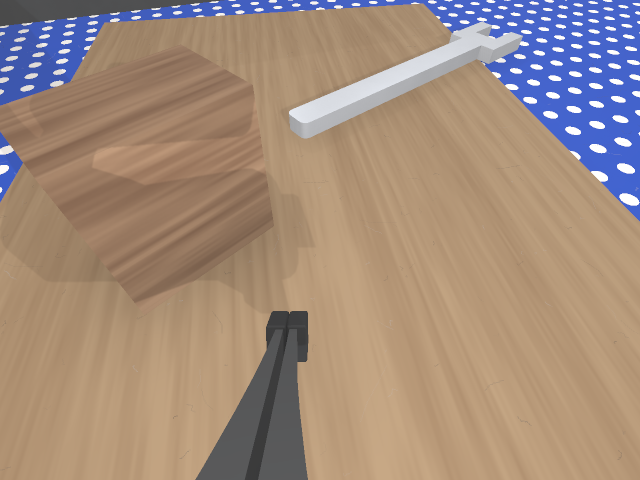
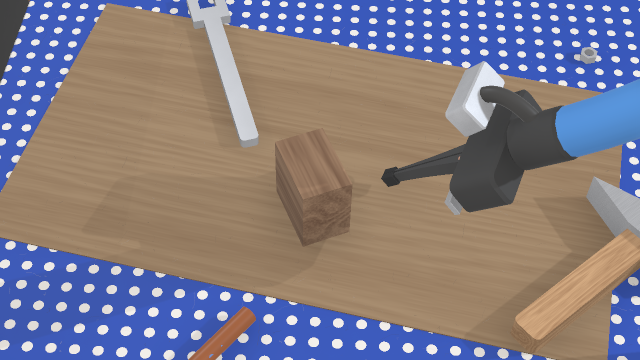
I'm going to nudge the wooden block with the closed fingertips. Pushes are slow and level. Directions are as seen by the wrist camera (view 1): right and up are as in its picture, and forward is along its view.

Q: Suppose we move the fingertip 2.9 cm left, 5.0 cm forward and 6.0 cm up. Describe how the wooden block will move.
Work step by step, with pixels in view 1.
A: The push goes from (289, 327) to (240, 180).
In view 1, it goes mostly up.
The center of mass is at (162, 181). Projected to the push's height, it's at (178, 216).
The push's line passes right of the center of mass.
Pushing up, right of the center of mass, turns it counterclockwise.
Answer: It slides, and turns counterclockwise by about 35° (seen from above).

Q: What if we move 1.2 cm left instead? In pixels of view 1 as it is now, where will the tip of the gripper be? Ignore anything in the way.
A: (256, 327)

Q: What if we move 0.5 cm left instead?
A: (275, 327)
